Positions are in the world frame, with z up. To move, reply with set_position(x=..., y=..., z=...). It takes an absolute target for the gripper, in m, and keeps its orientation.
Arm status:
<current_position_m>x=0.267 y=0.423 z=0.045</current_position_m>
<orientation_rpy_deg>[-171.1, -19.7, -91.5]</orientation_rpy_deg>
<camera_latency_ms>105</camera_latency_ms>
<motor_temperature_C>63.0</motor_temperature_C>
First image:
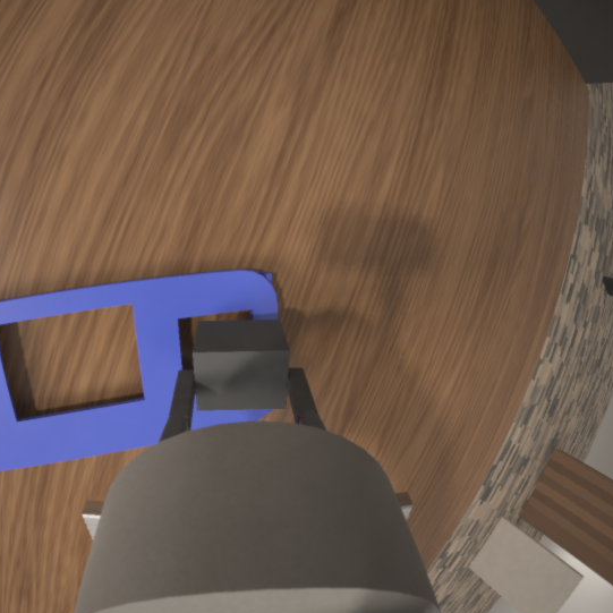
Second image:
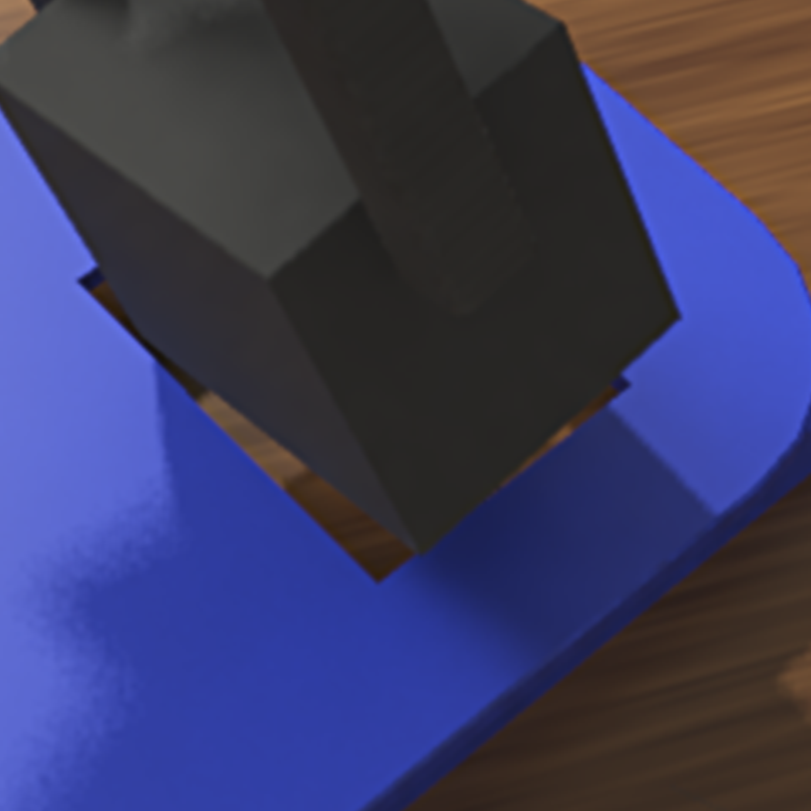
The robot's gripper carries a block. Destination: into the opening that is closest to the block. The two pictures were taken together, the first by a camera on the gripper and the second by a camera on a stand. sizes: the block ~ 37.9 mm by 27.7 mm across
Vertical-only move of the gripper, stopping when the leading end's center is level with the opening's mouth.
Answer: set_position(x=0.267, y=0.423, z=0.035)
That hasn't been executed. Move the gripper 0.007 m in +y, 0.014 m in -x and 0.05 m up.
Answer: set_position(x=0.253, y=0.430, z=0.095)
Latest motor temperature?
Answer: 63.0 C
